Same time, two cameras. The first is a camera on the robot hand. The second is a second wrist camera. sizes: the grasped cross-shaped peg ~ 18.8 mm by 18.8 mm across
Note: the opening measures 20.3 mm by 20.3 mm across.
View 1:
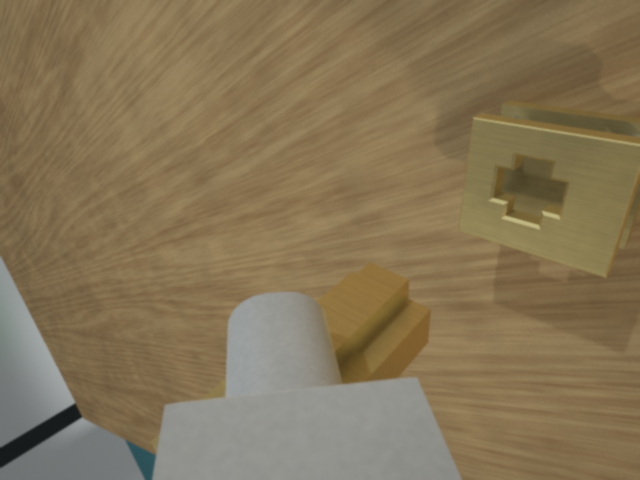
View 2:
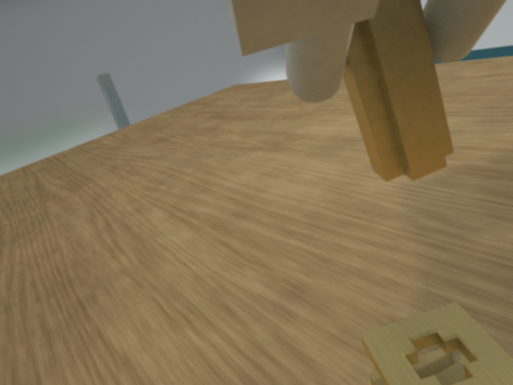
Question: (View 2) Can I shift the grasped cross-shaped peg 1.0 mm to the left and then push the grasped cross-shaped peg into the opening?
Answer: Not yet. That move goes the wrong way. Tilt the grasped cross-shaped peg's back end 7 degrees to the right and 3 degrees further from the camera, pivoting on its tip. Twist it 2 degrees anticlockwise, as seen from its back end. Shift the grasped cross-shaped peg 1.0 mm to the right. Then push it straight in.
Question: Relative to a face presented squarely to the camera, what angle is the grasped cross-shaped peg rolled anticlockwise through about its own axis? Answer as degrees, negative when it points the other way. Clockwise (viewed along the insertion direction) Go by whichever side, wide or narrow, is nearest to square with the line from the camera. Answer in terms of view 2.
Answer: 21
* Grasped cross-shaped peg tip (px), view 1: (388, 305)
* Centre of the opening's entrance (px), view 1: (526, 191)
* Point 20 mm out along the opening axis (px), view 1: (499, 213)
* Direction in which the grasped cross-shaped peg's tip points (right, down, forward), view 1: [0.65, -0.48, 0.59]
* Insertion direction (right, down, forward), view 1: [0.66, -0.37, 0.65]
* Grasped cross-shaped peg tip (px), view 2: (411, 162)
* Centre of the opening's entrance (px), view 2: (439, 355)
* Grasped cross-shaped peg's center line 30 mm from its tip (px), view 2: (382, 54)
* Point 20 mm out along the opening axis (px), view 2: (434, 311)
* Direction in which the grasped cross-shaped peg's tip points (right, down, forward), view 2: [0.39, 0.84, 0.38]
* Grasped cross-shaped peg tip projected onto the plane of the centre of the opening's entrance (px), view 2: (436, 356)
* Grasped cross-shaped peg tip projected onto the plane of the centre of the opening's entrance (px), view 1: (525, 194)
